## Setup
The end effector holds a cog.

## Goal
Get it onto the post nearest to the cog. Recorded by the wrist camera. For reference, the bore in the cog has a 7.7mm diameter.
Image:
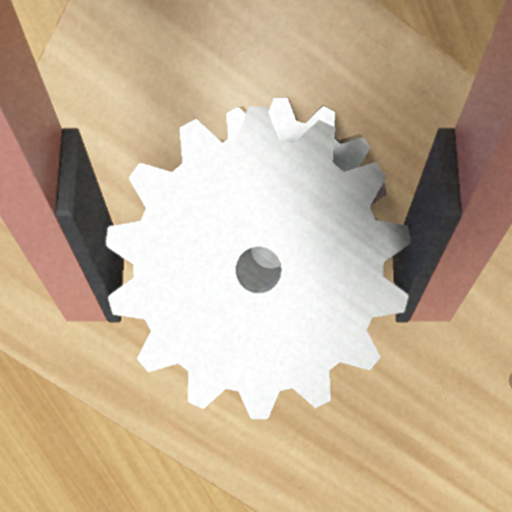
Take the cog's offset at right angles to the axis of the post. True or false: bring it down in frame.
False
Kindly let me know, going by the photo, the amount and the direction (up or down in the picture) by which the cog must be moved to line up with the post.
Up, 2 mm
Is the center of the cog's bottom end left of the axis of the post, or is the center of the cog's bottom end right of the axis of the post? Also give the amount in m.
0.002 m left
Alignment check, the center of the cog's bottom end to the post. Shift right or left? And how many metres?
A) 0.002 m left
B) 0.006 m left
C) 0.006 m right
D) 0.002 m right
D
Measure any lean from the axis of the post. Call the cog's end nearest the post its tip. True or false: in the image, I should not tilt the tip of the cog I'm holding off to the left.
True
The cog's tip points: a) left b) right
a
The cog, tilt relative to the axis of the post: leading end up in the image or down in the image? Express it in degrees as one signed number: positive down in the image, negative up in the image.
10
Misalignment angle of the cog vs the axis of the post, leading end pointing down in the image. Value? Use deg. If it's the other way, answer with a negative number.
10
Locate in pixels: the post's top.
(270, 248)
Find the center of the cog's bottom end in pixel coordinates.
(258, 266)
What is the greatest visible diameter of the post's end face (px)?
40
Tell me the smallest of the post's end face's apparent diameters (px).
39
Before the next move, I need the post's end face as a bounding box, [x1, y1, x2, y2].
[251, 228, 290, 268]
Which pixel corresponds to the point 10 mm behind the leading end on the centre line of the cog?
(258, 269)
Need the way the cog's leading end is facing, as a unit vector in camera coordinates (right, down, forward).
[0.00, -0.24, 0.97]
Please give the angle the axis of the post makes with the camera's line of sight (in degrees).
12
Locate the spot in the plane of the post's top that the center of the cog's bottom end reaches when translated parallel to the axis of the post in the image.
(260, 259)
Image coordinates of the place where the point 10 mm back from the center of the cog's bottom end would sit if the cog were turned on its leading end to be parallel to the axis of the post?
(254, 280)
